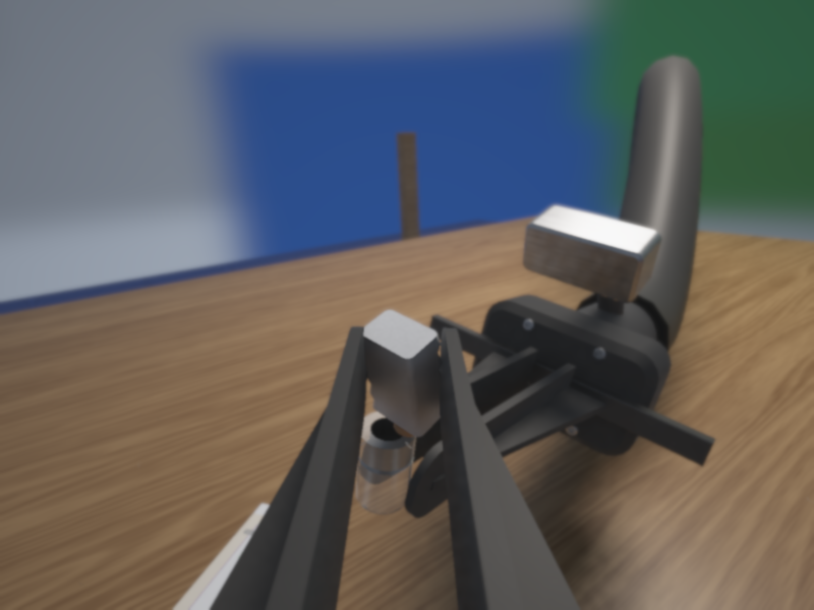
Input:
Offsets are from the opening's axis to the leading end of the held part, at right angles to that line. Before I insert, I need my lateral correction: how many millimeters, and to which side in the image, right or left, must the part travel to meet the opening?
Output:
5.6 mm, left
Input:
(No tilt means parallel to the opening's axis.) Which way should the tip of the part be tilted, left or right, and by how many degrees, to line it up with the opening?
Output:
Left, 9 degrees
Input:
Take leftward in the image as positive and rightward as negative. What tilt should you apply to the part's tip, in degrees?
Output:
9°
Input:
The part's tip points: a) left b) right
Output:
b
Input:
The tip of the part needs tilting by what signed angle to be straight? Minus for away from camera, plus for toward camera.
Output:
+12°
